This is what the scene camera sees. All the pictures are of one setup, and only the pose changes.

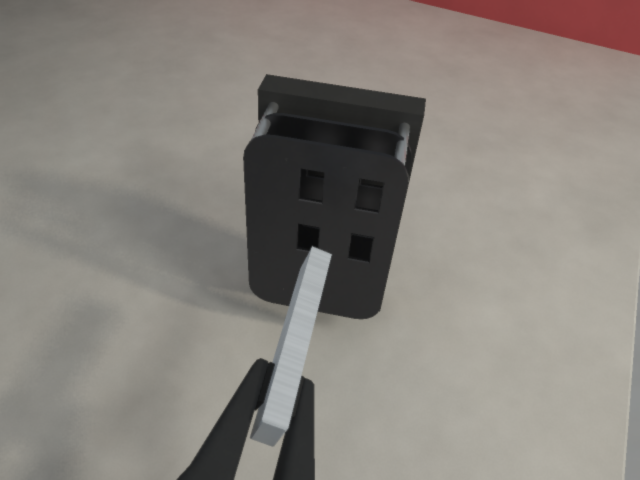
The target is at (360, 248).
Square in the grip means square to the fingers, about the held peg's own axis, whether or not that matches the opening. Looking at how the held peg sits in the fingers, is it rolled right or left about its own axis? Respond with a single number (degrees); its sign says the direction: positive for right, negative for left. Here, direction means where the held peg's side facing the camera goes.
-6

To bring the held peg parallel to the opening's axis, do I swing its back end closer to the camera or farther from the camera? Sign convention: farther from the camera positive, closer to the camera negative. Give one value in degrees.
0

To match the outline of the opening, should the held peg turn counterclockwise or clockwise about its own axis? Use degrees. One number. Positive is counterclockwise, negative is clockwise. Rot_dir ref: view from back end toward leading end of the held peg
17

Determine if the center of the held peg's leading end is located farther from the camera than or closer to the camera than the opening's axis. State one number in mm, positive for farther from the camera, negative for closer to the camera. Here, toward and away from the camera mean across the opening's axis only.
-14.8
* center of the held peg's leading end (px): (315, 260)
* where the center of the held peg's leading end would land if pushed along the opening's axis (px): (327, 218)
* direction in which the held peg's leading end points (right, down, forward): [0.19, -0.68, 0.71]
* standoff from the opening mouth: 28.9 mm

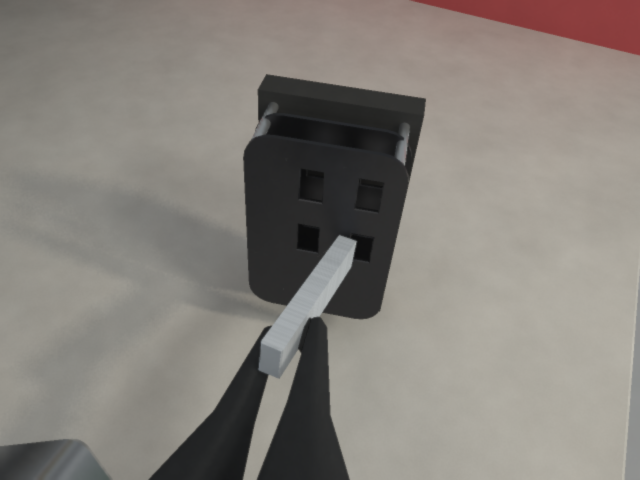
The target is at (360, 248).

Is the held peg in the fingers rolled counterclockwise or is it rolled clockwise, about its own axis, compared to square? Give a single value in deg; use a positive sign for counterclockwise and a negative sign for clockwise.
-33

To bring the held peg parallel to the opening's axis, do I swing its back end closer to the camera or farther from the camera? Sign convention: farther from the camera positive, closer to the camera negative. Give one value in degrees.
10

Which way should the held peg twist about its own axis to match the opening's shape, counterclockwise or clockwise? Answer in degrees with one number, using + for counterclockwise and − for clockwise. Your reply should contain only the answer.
1

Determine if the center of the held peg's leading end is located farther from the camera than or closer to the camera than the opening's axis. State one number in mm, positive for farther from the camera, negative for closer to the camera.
0.9
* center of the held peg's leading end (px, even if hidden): (345, 250)
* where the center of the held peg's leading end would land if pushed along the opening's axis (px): (346, 246)
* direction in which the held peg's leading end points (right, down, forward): [0.38, -0.49, 0.78]
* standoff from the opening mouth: 2.7 mm

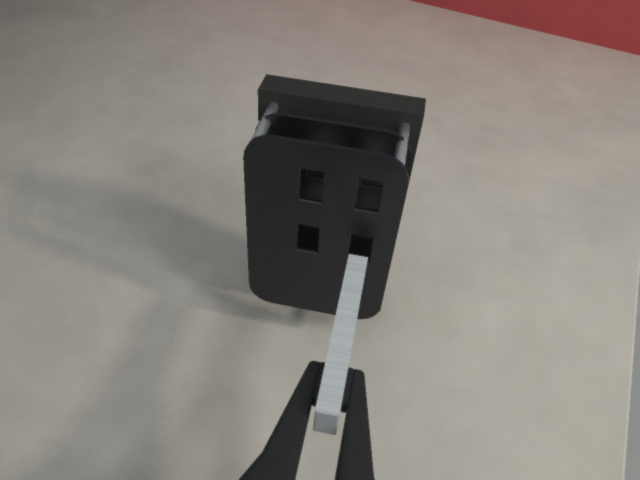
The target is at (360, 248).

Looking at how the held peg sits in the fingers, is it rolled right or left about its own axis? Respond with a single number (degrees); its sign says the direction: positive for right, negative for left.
0

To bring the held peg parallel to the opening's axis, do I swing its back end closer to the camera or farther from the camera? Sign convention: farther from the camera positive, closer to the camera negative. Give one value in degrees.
0

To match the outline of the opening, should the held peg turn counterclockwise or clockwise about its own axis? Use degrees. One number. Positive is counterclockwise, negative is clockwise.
0

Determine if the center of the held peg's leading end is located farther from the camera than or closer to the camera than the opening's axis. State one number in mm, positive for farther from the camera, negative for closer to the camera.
0.0
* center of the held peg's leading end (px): (356, 266)
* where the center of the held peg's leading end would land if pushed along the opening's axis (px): (360, 248)
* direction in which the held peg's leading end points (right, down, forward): [0.19, -0.68, 0.71]
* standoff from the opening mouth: 12.5 mm

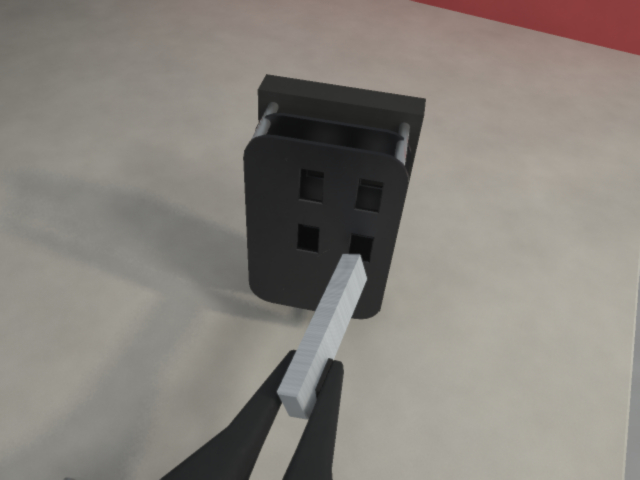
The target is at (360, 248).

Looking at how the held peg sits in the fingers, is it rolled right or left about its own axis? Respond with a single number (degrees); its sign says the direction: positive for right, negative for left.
-11

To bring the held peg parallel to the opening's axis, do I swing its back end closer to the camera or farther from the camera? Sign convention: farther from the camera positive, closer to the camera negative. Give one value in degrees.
0

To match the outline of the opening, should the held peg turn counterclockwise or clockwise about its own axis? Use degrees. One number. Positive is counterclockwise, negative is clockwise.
-20

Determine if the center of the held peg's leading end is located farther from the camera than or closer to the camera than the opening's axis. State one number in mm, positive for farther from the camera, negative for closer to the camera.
5.8
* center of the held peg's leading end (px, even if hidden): (355, 265)
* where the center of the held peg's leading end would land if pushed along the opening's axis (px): (357, 256)
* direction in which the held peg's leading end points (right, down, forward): [0.34, -0.64, 0.69]
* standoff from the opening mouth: 6.8 mm

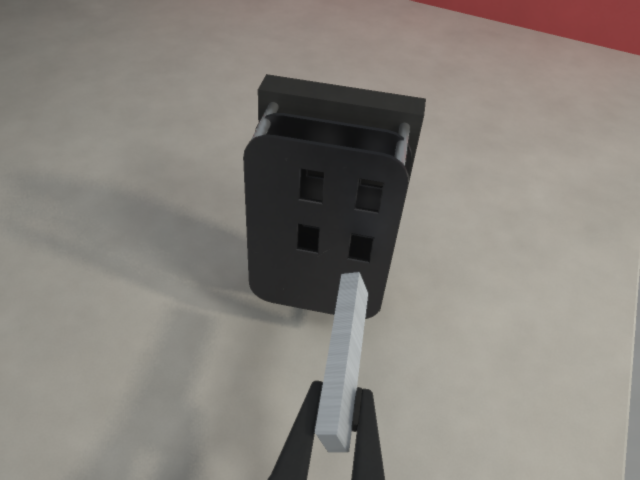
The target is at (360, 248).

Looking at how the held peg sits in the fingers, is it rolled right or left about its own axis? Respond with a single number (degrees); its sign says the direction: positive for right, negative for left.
-22

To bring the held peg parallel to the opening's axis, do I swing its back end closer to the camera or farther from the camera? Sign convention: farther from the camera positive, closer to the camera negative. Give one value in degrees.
-1

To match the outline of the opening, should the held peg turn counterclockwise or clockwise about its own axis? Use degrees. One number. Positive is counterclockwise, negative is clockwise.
-22

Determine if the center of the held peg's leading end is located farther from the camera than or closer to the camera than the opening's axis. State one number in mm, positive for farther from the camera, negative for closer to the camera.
10.5
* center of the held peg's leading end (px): (355, 283)
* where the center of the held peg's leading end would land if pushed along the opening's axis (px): (359, 263)
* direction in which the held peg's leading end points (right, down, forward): [0.15, -0.70, 0.70]
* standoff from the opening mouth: 14.0 mm

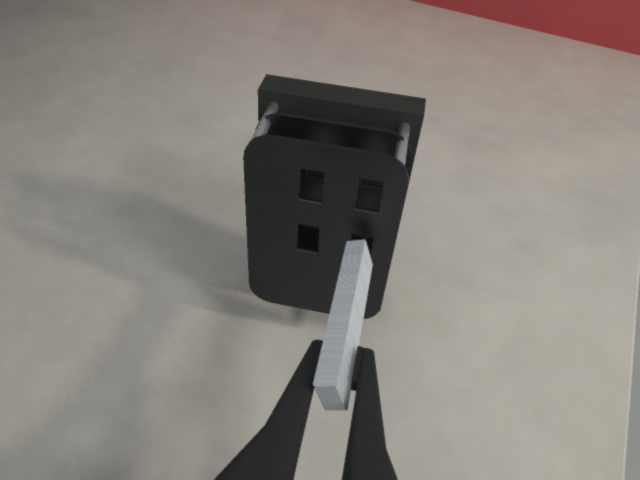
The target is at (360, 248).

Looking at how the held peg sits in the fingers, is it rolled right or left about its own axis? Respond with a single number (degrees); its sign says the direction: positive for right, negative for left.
-18

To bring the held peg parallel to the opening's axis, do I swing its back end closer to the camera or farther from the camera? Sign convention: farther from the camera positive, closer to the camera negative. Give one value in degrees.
4

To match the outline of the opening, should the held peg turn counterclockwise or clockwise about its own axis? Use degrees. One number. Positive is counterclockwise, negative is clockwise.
-20

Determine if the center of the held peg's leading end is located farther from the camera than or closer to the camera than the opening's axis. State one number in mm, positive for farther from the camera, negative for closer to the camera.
-5.1
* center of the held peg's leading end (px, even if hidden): (359, 252)
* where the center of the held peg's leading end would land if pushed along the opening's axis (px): (362, 241)
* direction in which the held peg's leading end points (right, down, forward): [0.19, -0.63, 0.75]
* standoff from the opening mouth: 7.7 mm

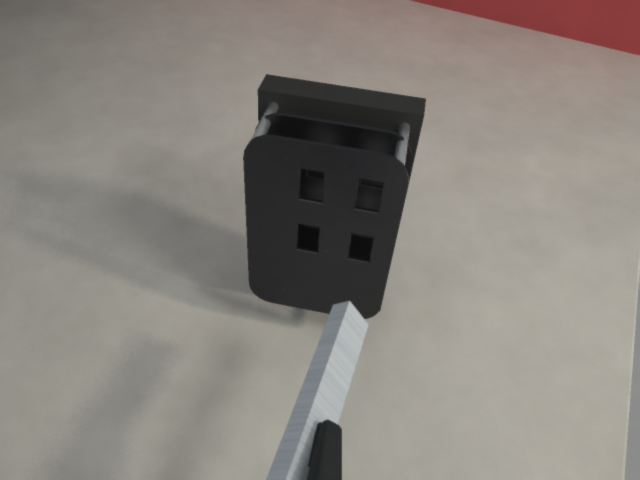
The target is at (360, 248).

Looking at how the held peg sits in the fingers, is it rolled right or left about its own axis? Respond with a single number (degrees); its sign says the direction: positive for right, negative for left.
19

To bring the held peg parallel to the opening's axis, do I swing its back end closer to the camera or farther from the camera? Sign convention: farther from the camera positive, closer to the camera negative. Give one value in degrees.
0

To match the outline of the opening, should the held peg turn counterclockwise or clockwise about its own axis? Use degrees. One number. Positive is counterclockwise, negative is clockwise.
-39

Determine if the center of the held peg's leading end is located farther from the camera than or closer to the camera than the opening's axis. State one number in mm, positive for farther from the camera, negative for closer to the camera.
1.2
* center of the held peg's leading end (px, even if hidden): (351, 313)
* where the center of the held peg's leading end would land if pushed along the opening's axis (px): (363, 250)
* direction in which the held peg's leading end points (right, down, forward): [0.30, -0.65, 0.70]
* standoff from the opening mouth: 40.6 mm

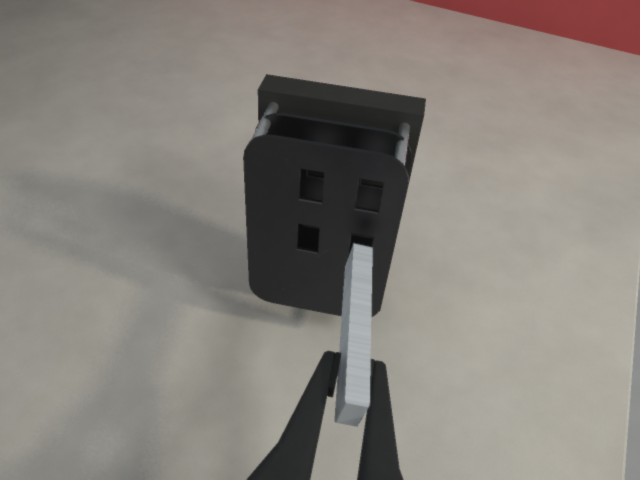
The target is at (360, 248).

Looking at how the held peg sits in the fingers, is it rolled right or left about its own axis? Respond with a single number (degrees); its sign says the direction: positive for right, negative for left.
9

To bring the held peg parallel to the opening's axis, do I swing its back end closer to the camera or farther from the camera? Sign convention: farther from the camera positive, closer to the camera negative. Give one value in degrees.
1

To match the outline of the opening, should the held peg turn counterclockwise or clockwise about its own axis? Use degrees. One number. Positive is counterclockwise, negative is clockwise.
9

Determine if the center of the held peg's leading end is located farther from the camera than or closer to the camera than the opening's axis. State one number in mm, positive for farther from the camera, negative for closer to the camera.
-6.0
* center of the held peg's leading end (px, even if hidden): (358, 256)
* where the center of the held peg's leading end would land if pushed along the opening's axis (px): (361, 240)
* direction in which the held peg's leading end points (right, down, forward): [0.08, -0.68, 0.73]
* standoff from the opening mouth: 11.5 mm
